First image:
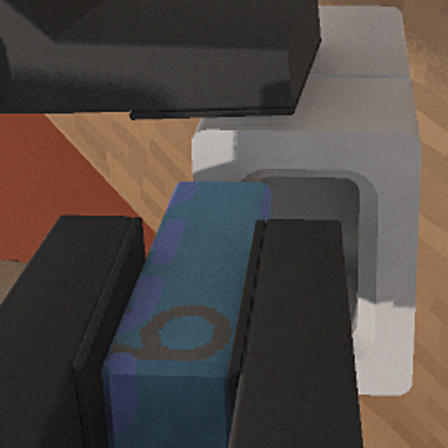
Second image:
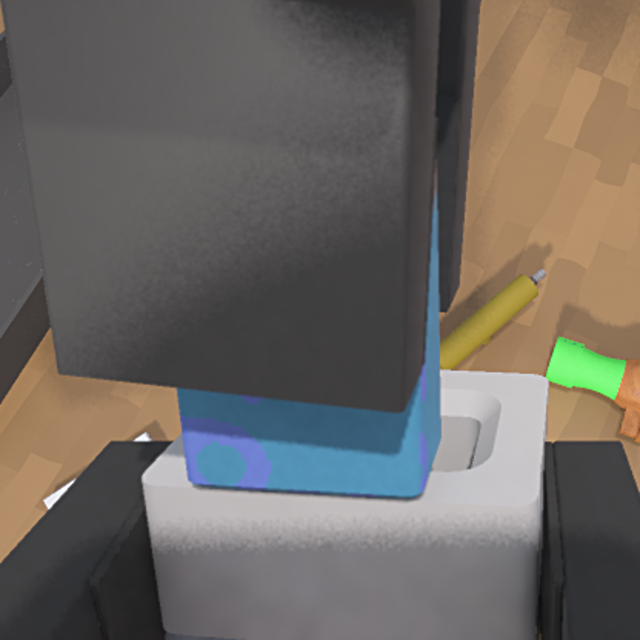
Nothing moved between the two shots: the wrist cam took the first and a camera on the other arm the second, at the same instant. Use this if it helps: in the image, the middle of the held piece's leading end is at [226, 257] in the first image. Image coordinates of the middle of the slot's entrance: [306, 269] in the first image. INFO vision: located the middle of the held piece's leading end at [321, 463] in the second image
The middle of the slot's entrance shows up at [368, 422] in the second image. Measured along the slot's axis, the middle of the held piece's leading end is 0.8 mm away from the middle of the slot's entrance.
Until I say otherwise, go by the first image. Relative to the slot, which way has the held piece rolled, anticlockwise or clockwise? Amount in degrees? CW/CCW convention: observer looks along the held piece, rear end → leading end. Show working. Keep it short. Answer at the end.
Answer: Across its leading end, its midline runs from [187, 256] to [266, 258]
Matched to the slot, that would run from [187, 256] to [266, 258]
So it's rolled about 0°
Answer: 0°
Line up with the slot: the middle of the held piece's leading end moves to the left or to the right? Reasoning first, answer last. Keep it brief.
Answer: Leading end at [226, 257], slot at [306, 269]
Gap along the axis ≈ 0.8 mm
Pushed straight in, it lands at [227, 253]
Its miss has a component of 80.7 px to the left
Scale that way ≈ 9.15 px/mm
Offset = 80.7 / 9.15 = 8.8 mm
Answer: Right
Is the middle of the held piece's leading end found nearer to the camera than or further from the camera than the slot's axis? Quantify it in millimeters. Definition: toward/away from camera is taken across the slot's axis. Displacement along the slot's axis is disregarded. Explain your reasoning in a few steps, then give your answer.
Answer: The first image: leading end at [226, 257], slot at [306, 269]
The second image: leading end at [321, 463], slot at [368, 422]
Let g be the gap along the axis, d the offset away from the first image's camera, and s the offset to the right in the first image
s ≈ -8.8 mm
In the first image it looks -0.4 mm out along the axis: 0.56 g + 0.82 d + 0.07 s = -0.4
In the second image it looks -3.1 mm out along the axis: 0.88 g - 0.21 d + 0.43 s = -3.1
Solving: g = 0.7 mm, d = -0.2 mm
Answer: Nearer, 0.2 mm
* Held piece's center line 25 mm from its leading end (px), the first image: [181, 432]
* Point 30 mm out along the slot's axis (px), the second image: [353, 101]
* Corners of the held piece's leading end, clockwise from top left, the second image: [239, 432], [433, 442], [414, 499], [196, 486]
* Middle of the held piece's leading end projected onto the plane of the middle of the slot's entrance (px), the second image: [321, 471]
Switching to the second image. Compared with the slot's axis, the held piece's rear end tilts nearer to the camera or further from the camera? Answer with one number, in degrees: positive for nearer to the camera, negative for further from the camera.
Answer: 0
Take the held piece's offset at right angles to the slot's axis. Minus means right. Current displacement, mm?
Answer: 4.3 mm
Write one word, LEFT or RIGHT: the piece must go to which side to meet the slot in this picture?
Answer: RIGHT
